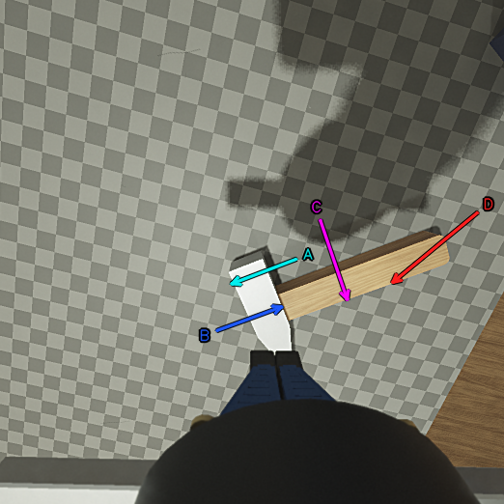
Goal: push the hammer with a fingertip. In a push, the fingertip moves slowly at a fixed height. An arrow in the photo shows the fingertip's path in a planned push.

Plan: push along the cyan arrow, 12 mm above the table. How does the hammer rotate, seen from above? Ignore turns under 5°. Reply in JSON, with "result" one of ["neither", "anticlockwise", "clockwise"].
{"result": "anticlockwise"}

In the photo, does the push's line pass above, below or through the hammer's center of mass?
Above it

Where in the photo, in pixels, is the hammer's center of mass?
(272, 304)
